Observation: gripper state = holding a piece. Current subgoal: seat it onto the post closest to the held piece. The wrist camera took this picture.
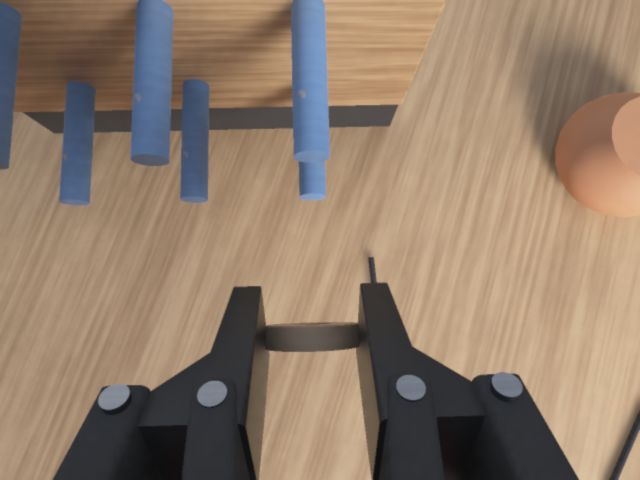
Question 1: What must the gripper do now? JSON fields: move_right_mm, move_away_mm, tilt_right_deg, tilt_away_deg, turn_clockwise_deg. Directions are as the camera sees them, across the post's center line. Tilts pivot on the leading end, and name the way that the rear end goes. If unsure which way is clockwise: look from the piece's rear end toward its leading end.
{"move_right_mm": 0.9, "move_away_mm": -7.1, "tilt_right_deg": 0, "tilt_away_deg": 0, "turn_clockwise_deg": 0}
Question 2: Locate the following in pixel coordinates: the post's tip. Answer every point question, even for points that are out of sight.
(311, 156)
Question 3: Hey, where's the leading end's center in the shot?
(311, 323)
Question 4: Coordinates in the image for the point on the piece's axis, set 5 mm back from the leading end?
(312, 346)
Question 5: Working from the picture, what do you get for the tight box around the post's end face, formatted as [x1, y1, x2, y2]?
[293, 150, 329, 162]
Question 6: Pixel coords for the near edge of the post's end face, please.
(311, 150)
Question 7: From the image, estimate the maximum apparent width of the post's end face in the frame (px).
36 px
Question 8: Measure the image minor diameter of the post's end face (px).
12 px
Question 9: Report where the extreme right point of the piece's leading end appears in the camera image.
(358, 322)
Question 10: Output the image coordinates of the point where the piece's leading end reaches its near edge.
(311, 325)
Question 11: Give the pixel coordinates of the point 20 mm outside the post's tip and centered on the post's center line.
(314, 246)
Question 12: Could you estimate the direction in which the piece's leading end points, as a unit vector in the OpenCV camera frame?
[-0.03, -0.99, 0.15]
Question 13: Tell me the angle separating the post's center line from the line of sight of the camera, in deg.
70°
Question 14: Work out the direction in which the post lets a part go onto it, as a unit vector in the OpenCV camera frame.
[-0.03, -0.99, 0.15]
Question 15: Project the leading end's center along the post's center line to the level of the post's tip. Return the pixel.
(308, 167)
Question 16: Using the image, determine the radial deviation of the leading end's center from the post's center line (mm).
7.2 mm
